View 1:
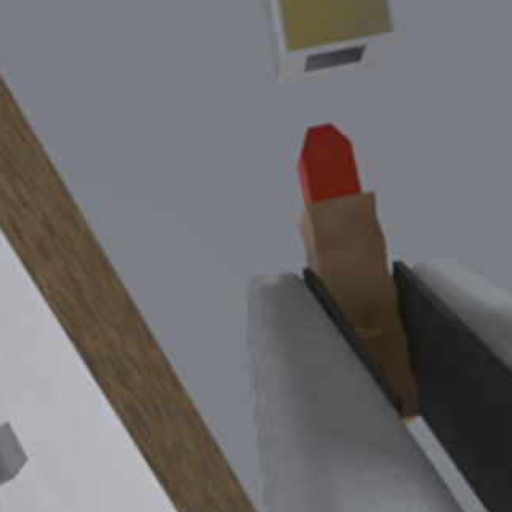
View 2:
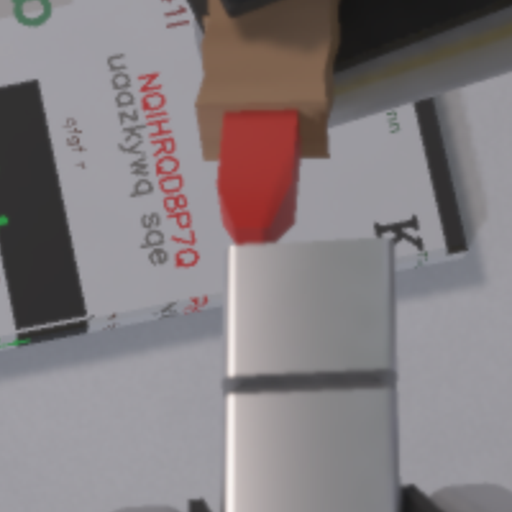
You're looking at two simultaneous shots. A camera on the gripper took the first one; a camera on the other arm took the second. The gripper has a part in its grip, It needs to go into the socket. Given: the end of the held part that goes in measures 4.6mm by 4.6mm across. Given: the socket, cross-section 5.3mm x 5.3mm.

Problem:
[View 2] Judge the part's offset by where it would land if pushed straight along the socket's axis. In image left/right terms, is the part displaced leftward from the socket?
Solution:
Yes

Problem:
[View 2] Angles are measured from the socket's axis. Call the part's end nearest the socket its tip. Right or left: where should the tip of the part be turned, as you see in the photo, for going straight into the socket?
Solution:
right

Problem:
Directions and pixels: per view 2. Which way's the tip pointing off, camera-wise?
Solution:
Away from the camera.

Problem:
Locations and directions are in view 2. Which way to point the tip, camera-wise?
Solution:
Toward the camera.

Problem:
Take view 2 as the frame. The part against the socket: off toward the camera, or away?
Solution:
away

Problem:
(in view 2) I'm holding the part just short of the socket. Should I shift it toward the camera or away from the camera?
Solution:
I should shift it toward the camera.
